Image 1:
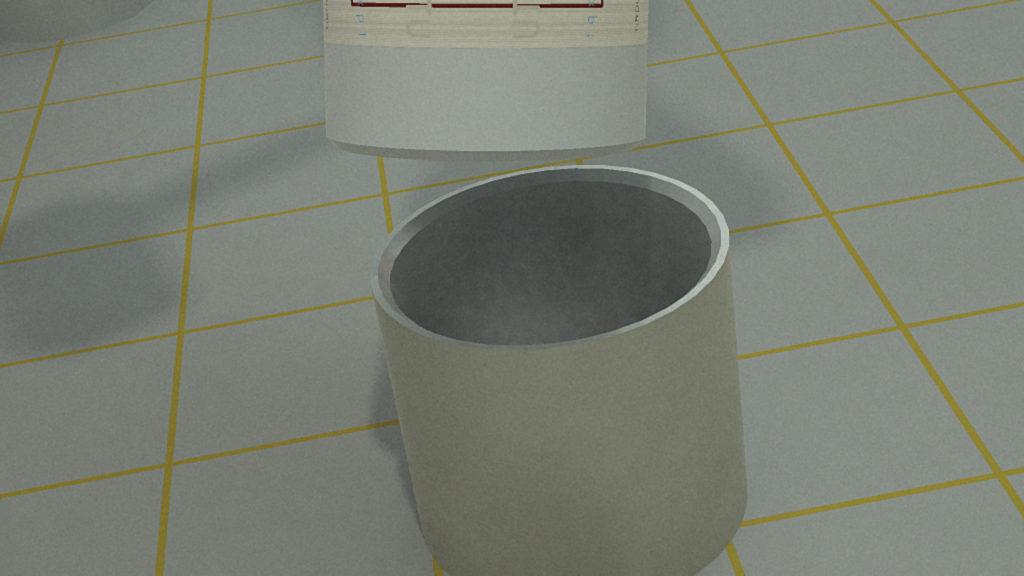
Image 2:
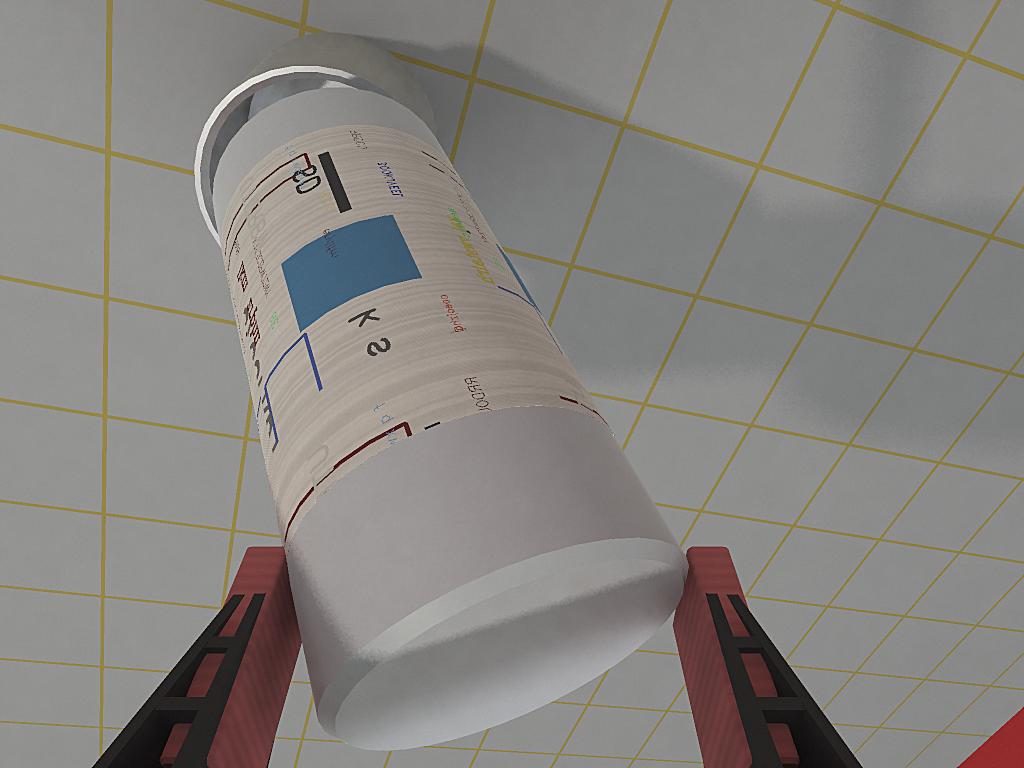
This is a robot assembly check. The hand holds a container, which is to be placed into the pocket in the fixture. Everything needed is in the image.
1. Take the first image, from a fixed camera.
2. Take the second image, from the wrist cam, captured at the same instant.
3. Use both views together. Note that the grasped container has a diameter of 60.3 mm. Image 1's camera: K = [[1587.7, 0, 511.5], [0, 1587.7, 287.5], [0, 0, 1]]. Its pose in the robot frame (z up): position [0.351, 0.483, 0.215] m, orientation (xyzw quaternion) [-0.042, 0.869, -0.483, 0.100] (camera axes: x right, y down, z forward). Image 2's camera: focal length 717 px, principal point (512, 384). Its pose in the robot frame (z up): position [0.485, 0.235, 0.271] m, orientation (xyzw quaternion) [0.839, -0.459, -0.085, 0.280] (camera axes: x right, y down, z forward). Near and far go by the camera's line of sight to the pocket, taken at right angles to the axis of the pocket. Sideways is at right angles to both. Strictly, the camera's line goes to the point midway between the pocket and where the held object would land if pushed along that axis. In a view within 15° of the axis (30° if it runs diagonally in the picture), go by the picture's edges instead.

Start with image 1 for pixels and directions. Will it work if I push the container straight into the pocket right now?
No. Swing the container's rear end 9 degrees to the left and 20 degrees nearer to the camera, pivoting on its leading end. Move the container 8.8 mm to the right and 3.9 mm nearer to the camera. Then push it straight in.
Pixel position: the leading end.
(485, 144)
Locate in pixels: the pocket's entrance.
(548, 248)
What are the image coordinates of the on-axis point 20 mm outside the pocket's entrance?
(535, 157)
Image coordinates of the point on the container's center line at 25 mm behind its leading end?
(485, 10)
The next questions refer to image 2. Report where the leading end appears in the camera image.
(336, 196)
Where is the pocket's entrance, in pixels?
(322, 195)
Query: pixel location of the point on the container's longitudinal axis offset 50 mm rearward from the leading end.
(385, 323)
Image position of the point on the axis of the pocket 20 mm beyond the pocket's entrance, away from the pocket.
(314, 220)
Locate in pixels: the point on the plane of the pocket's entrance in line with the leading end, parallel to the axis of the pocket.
(342, 171)
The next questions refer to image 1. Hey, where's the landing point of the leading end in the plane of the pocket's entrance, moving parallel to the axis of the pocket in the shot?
(501, 246)
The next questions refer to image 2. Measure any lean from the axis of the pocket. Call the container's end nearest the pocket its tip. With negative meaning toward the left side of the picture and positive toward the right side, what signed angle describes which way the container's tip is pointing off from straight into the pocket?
-20°
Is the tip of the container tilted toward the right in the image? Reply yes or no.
no
